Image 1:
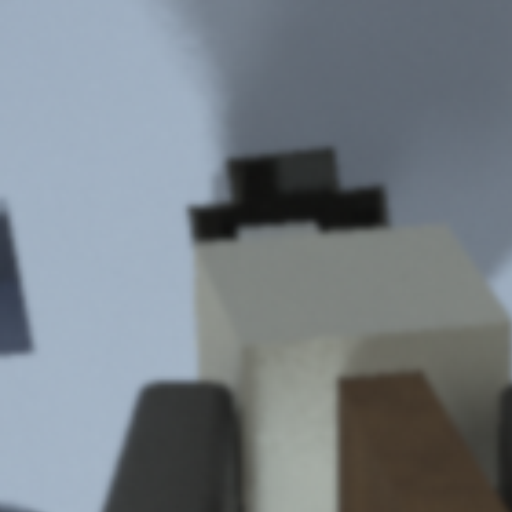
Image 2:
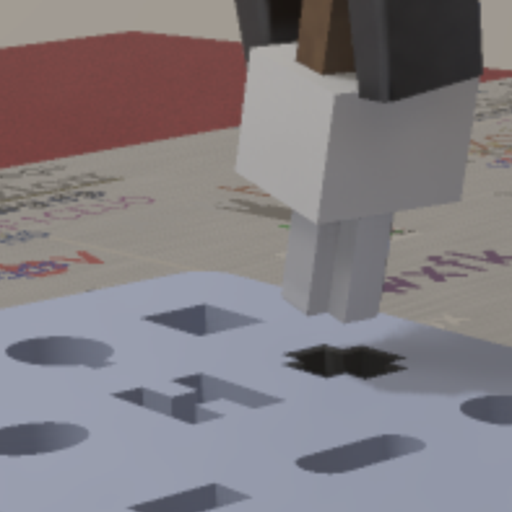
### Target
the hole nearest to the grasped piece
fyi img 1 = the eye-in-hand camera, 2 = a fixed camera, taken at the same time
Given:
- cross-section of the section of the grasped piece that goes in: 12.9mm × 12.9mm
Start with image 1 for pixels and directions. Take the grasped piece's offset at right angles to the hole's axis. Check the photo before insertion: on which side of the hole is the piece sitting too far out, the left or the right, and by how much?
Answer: The left, 0.8 mm
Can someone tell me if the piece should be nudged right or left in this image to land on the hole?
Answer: It should be nudged right.
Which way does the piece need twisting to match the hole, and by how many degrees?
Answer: Counterclockwise, 7°
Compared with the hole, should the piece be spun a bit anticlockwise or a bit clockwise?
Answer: anticlockwise
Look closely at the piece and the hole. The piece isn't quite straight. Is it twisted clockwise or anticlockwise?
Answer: clockwise
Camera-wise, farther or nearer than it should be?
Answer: Farther
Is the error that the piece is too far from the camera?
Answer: Yes
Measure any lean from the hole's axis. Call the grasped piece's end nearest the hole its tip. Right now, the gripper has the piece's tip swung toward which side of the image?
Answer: Left
